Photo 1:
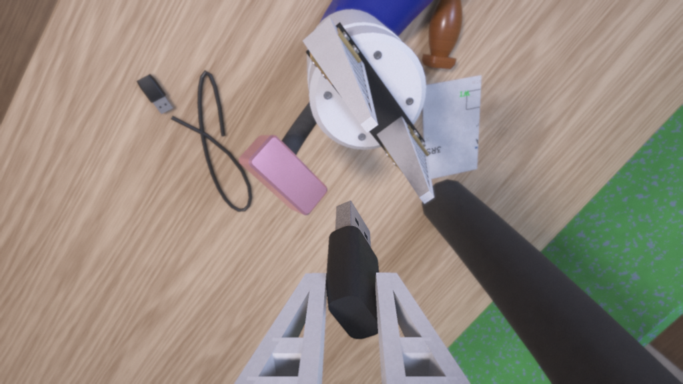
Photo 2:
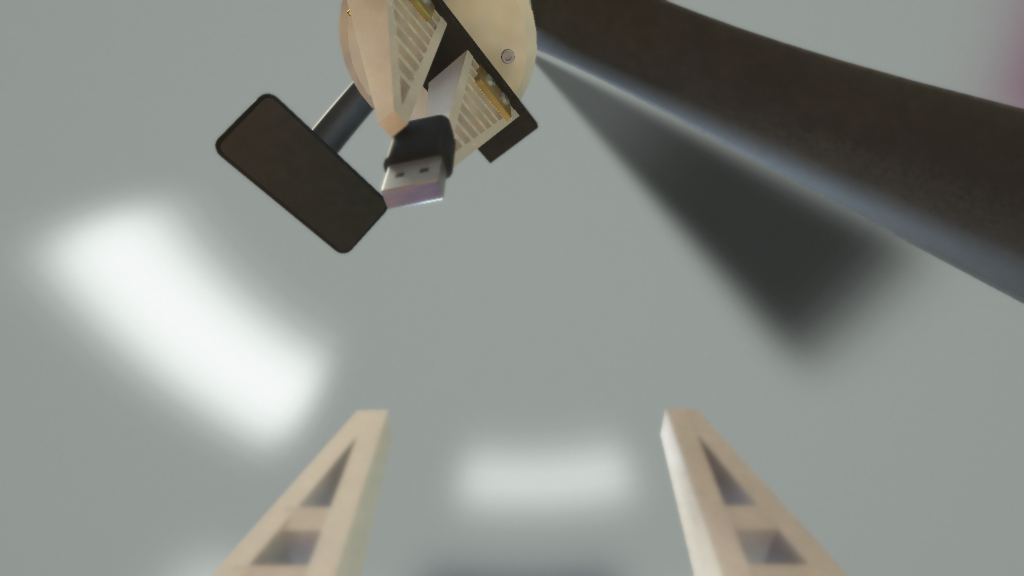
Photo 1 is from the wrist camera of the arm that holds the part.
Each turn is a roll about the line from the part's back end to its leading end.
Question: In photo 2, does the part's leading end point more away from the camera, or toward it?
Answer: Toward
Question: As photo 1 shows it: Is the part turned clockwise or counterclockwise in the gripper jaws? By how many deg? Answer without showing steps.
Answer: 27° counterclockwise
